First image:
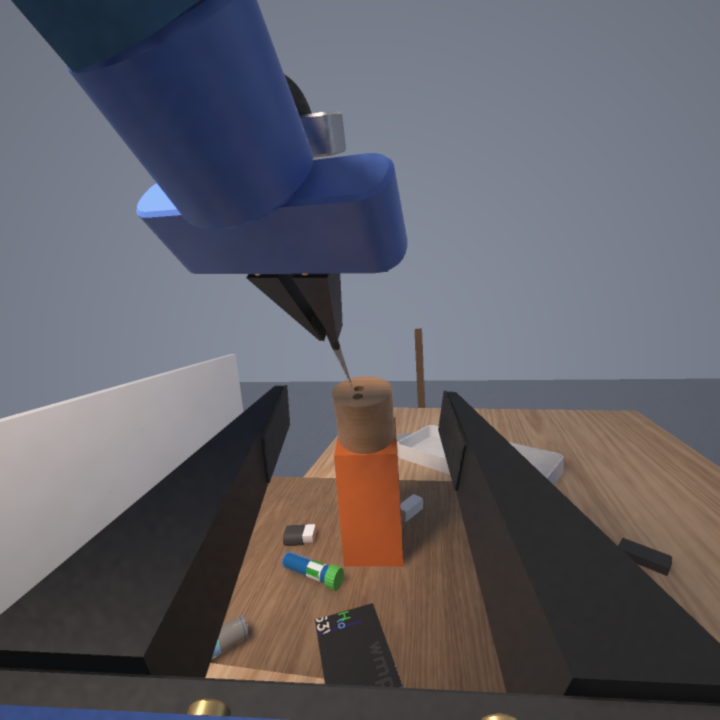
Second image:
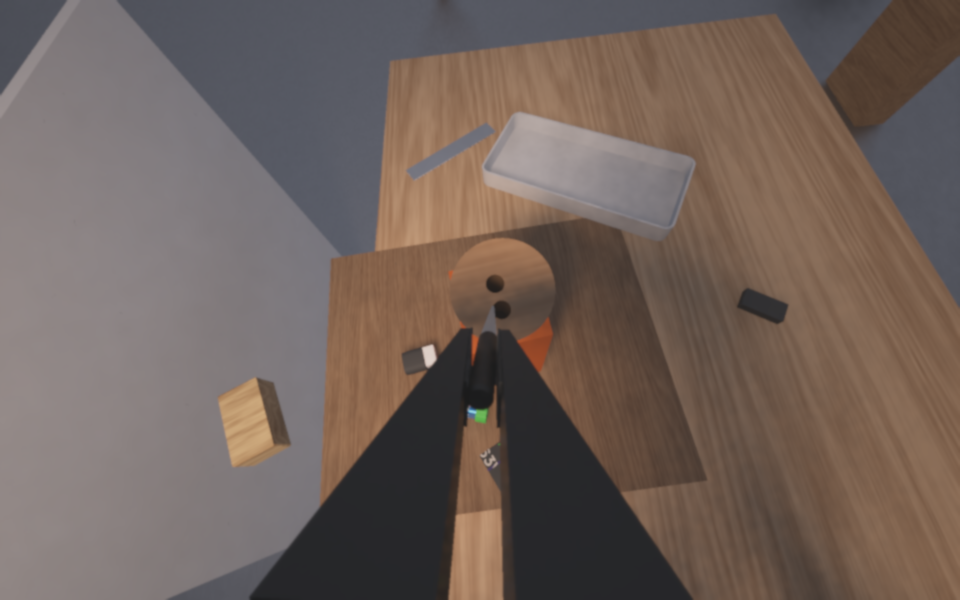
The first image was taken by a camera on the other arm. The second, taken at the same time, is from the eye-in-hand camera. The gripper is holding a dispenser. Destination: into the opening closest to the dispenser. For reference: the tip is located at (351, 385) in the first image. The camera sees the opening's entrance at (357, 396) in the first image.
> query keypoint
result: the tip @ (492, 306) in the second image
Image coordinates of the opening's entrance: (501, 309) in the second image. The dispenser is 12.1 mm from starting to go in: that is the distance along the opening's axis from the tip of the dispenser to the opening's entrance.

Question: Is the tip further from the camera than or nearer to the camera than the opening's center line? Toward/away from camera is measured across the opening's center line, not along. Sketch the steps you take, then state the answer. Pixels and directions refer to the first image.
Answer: Tip at (351, 385), opening at (357, 396)
Gap along the axis ≈ 12.1 mm
Pushed straight in, it lands at (352, 396)
Its miss has a component of 1.0 px further from the camera
Scale that way ≈ 0.53 px/mm
Offset = 1.0 / 0.53 = 1.9 mm
Final answer: Further
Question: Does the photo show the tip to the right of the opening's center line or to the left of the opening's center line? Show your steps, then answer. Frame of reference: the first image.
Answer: Tip at (351, 385), opening at (357, 396)
Gap along the axis ≈ 12.1 mm
Pushed straight in, it lands at (352, 396)
Its miss has a component of 4.7 px to the left
Scale that way ≈ 1.03 px/mm
Offset = 4.7 / 1.03 = 4.6 mm
Final answer: Left
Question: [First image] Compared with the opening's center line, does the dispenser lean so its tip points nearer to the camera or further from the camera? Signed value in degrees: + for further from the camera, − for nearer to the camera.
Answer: 19
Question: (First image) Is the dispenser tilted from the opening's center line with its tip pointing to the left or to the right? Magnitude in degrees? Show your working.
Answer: Tip at (351, 385)
50 mm back along its center line: (336, 348)
If it were straight, that would be at (345, 337)
The difference has a component of 10.0 px to the left
At about 1.13 px/mm, that's 10.0 / 1.13 = 8.8 mm
Its rear end leans asin(8.8 / 50) = 10° that way, so its tip points to the right
Final answer: 10 degrees right
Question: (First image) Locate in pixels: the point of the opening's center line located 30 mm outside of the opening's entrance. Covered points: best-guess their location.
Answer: (354, 369)
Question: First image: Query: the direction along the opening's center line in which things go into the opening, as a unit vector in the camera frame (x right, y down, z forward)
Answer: [0.09, 0.90, 0.42]
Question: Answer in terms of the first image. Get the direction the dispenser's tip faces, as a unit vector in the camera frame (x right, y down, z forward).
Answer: [0.24, 0.68, 0.69]
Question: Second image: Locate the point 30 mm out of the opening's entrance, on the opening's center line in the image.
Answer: (503, 302)
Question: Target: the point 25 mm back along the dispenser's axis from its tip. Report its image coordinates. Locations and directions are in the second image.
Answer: (490, 320)
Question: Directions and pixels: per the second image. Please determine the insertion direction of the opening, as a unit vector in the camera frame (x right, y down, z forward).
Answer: [0.03, 0.14, 0.99]
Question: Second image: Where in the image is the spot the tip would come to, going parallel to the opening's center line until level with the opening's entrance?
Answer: (492, 309)
